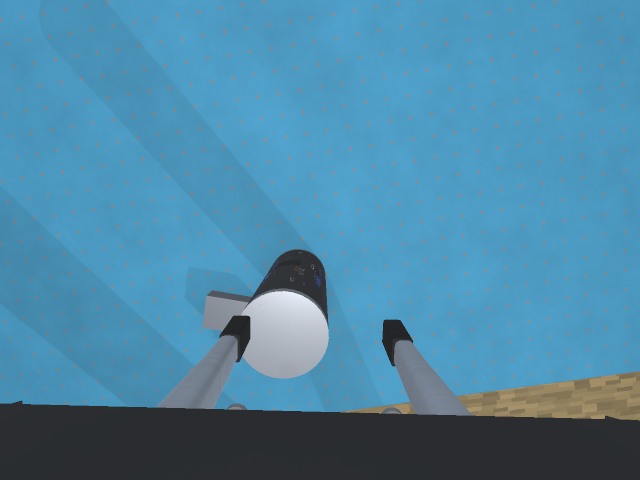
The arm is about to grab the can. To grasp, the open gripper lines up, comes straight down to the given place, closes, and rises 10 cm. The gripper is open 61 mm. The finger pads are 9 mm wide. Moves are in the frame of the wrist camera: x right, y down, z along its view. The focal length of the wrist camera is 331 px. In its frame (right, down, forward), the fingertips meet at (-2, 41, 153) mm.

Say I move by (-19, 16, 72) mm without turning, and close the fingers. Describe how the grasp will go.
It's held firmly, and lifts cleanly.

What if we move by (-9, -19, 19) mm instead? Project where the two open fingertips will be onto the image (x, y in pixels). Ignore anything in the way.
(240, 281) and (357, 284)

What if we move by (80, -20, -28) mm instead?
(447, 293) and (608, 298)
